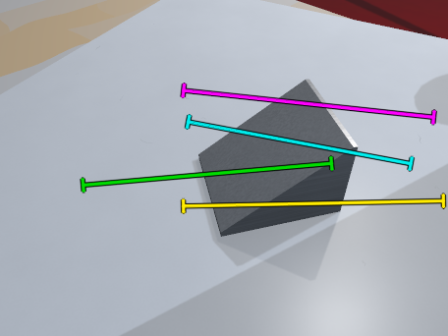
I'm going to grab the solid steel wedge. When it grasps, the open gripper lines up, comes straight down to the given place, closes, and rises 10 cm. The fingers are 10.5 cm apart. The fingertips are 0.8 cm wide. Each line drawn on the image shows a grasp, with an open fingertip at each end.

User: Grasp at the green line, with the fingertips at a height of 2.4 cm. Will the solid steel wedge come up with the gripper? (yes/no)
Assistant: no
